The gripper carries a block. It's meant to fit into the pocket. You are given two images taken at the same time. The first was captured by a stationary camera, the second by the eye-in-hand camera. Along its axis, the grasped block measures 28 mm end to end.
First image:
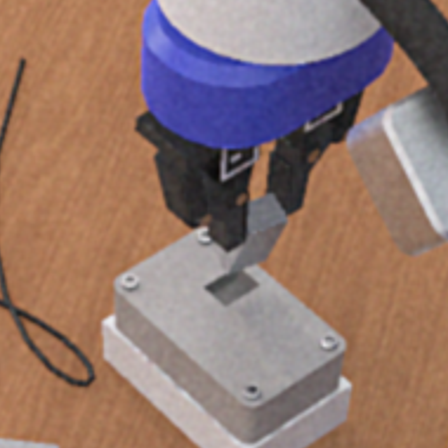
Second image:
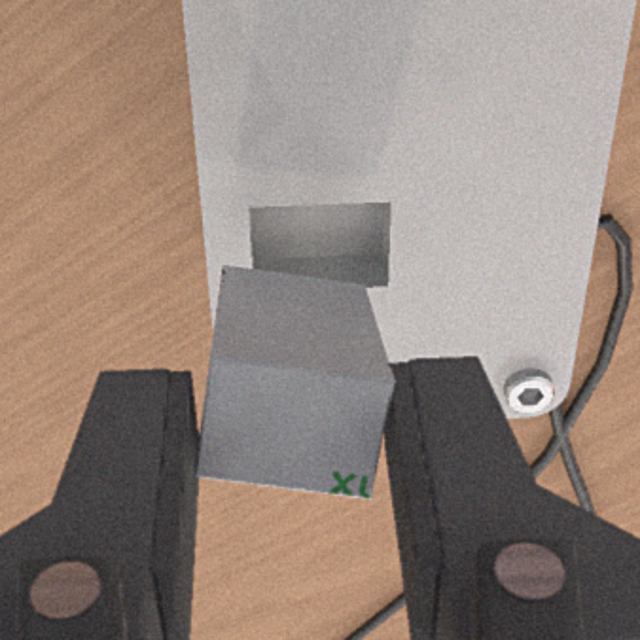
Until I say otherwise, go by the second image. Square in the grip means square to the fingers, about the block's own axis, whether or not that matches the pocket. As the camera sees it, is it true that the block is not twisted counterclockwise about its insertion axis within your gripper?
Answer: Yes
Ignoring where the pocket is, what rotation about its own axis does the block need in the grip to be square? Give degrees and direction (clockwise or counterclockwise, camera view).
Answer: 11° counterclockwise
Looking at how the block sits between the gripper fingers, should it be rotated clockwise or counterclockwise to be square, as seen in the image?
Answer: Counterclockwise
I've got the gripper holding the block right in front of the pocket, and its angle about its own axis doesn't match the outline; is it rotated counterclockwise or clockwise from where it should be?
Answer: It's rotated 11° clockwise from where it should be.
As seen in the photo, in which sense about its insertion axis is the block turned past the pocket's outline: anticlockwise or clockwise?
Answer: clockwise
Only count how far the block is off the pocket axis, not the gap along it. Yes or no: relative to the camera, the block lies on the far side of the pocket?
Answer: Yes
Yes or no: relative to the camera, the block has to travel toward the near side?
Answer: Yes
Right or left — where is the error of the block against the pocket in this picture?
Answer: Left
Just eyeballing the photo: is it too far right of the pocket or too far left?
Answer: It's too far left.
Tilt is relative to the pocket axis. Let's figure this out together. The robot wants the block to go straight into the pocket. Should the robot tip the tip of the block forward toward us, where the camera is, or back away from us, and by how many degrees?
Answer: Forward toward us, 19 degrees.
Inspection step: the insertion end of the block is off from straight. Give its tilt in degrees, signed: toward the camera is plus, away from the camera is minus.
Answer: -19°
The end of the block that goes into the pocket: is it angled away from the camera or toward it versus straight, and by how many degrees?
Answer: Away from the camera, 19°
